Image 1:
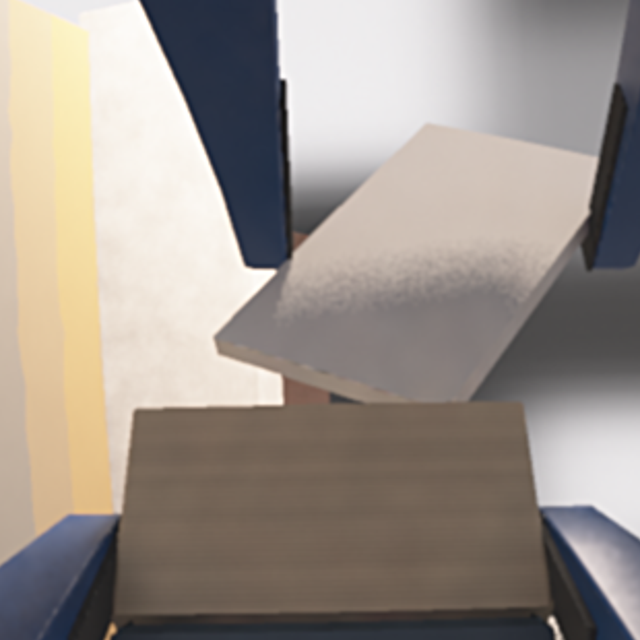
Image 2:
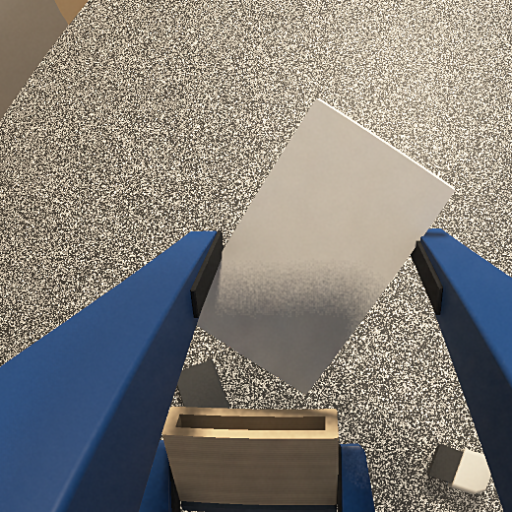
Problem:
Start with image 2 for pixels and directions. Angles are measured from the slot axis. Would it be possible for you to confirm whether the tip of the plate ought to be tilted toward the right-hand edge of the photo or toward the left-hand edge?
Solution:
It ought to be tilted toward the right-hand edge.
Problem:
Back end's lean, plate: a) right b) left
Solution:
a
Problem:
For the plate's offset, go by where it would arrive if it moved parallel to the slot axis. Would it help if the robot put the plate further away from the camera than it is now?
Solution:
No
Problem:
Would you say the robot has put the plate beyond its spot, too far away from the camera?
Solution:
Yes
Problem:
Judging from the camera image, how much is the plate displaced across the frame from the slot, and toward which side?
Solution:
0.7 mm toward the right
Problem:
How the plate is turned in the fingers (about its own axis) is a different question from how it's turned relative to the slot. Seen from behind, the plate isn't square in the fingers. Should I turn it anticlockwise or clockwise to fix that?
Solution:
anticlockwise
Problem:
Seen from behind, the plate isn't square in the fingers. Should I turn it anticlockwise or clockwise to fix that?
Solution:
anticlockwise
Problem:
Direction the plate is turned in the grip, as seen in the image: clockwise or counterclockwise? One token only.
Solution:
clockwise
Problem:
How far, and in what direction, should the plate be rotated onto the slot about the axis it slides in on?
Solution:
10 degrees counterclockwise
